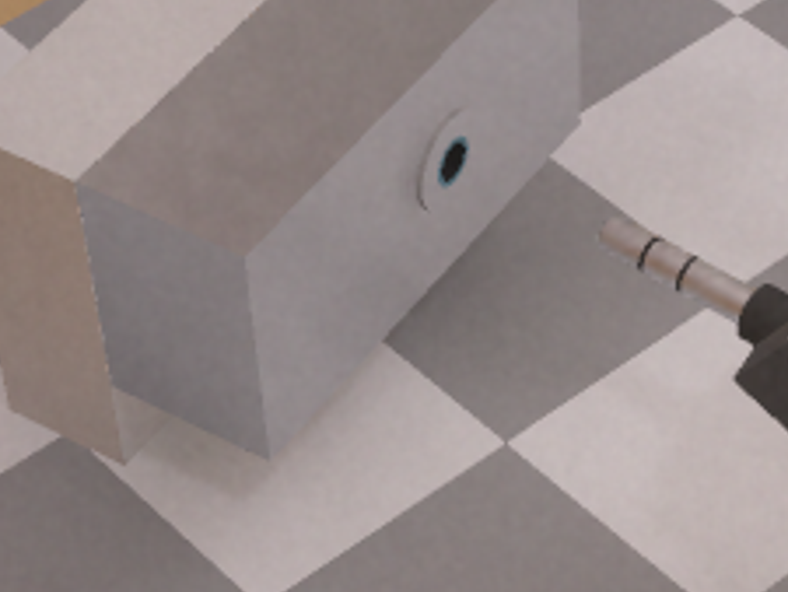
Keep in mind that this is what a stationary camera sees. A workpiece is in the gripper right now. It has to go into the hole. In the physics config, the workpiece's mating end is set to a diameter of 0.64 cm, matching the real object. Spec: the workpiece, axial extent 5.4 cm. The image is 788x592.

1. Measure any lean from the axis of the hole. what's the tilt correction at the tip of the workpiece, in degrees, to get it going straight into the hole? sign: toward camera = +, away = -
+4.3°

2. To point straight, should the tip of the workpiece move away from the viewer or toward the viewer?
toward

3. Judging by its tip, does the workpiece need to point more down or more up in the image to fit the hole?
down

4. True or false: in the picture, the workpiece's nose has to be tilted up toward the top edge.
False

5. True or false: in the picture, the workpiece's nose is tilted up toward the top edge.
True
